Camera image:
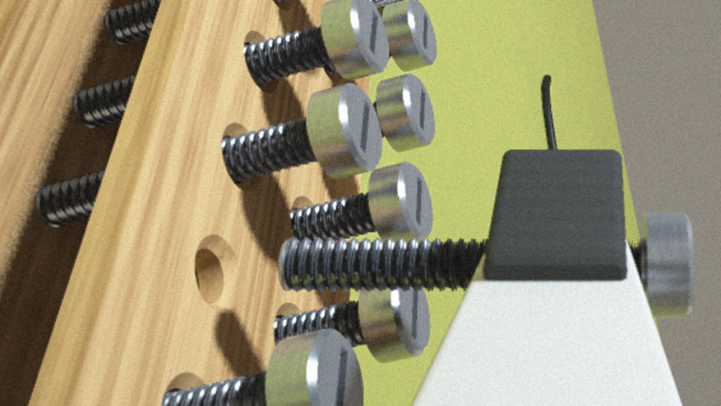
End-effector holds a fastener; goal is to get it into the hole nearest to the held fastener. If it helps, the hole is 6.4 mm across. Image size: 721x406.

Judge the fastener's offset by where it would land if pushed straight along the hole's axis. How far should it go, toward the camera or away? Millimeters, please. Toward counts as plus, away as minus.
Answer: -3.2 mm
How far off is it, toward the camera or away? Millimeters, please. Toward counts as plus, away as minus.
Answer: +3.2 mm
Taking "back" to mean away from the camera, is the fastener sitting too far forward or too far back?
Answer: too far forward
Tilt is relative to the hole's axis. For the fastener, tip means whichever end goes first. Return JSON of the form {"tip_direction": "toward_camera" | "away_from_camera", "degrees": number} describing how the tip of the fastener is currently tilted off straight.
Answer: {"tip_direction": "toward_camera", "degrees": 8}
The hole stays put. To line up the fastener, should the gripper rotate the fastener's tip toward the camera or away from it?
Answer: Rotate the tip 8° away from the camera.
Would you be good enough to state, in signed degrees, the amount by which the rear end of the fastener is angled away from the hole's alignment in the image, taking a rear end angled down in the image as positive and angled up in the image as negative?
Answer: +13°
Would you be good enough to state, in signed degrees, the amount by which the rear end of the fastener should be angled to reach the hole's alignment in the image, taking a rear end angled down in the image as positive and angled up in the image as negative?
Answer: -13°
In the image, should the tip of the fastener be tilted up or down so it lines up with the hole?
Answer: down
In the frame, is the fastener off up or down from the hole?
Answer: down
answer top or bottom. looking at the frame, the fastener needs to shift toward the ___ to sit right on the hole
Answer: top
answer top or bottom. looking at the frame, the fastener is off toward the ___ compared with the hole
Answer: bottom
